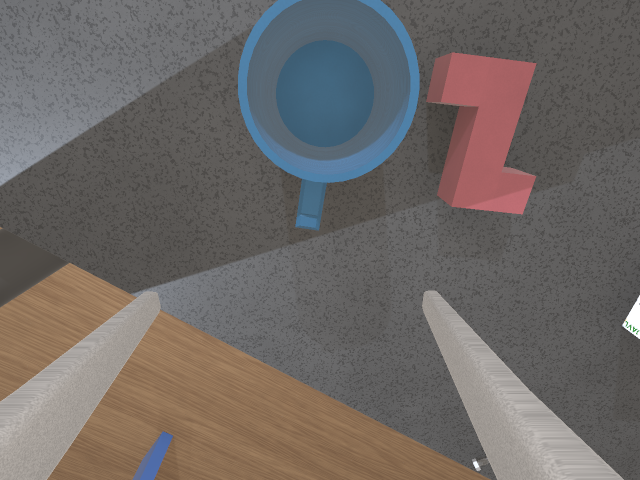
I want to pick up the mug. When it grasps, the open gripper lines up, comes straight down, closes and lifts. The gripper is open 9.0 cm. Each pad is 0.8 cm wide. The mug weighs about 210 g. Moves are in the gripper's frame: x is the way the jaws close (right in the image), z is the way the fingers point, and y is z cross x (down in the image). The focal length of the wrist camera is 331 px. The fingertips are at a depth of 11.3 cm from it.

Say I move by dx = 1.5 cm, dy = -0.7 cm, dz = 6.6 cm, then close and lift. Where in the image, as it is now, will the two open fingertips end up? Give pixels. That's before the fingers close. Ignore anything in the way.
(242, 218) and (416, 217)

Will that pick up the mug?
Yes

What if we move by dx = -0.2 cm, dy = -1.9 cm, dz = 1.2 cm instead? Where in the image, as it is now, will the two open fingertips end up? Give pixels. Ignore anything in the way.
(159, 234) and (414, 233)

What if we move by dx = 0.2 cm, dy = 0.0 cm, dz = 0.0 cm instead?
(164, 300) and (428, 299)

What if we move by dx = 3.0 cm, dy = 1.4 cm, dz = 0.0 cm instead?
(250, 334) and (501, 333)

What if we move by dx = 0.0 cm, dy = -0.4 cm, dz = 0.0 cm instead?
(157, 288) and (424, 287)

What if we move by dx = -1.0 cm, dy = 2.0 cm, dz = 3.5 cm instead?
(180, 295) and (375, 295)

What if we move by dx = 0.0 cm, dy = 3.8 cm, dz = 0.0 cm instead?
(178, 384) and (411, 384)

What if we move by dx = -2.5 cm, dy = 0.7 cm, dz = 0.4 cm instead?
(99, 311) and (348, 311)

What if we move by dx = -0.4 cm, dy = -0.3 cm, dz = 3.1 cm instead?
(181, 254) and (393, 253)
